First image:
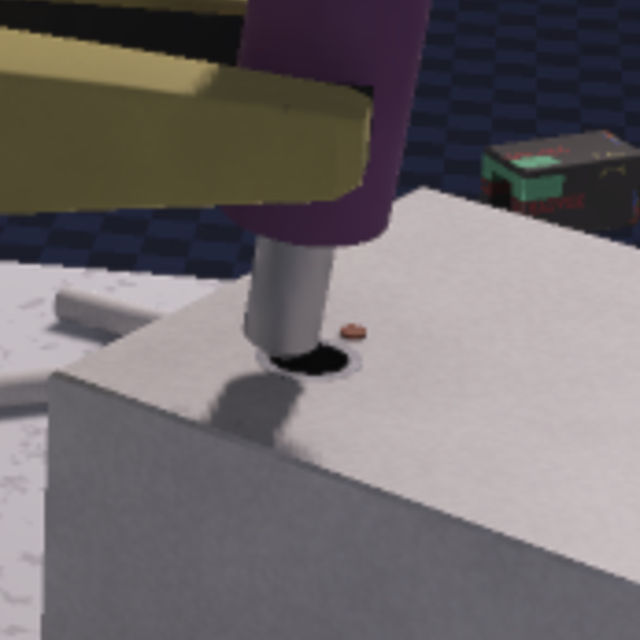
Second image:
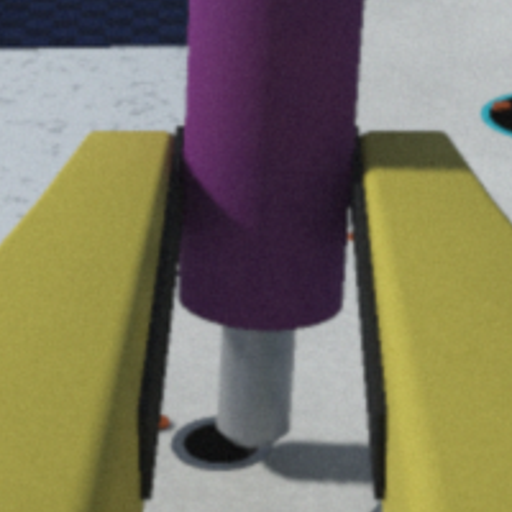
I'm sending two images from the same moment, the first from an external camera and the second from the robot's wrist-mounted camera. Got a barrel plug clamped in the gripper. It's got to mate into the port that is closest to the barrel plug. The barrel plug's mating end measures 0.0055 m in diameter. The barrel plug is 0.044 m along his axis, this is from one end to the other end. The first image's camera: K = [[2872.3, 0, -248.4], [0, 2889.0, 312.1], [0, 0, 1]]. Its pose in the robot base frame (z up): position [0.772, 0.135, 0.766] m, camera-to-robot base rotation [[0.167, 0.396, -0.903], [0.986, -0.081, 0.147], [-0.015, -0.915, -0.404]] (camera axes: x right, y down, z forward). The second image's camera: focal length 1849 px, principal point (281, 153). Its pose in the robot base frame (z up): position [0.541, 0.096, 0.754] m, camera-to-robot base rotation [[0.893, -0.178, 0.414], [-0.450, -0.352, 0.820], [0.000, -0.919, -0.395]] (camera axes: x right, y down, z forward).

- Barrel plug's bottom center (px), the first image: (278, 345)
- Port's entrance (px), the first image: (308, 358)
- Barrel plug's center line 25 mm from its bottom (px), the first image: (335, 22)
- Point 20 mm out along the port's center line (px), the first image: (327, 98)
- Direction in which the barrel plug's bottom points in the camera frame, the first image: [-0.06, 0.88, 0.48]
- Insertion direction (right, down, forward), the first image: [0.01, 0.91, 0.40]
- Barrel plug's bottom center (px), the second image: (252, 435)
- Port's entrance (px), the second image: (221, 443)
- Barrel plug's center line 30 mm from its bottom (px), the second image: (274, 45)
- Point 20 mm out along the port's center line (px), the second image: (218, 204)
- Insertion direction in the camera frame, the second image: [0.00, 0.92, 0.39]
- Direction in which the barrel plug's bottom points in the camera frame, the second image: [-0.06, 0.95, 0.30]
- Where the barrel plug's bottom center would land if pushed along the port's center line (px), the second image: (253, 457)
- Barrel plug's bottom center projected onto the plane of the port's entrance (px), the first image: (277, 369)

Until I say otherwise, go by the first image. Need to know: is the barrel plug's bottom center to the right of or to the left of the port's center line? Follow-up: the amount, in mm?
Left, 2.2 mm

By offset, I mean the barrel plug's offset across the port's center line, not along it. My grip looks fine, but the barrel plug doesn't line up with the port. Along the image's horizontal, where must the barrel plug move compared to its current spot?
To the right of it.

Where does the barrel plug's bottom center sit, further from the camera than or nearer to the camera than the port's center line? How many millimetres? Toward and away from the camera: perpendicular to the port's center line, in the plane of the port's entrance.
Nearer, 2.2 mm

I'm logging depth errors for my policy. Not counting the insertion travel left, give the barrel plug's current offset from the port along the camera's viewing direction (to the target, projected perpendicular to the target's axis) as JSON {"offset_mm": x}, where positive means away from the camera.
{"offset_mm": -2.2}

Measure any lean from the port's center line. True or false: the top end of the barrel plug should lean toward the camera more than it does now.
False

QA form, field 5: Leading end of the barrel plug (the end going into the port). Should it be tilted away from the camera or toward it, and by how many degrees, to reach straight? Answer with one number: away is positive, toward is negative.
-4°

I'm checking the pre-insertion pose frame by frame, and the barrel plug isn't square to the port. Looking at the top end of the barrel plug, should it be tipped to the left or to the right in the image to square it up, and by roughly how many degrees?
To the left, about 5°

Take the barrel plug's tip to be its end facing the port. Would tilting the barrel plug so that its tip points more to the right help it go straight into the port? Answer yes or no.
yes
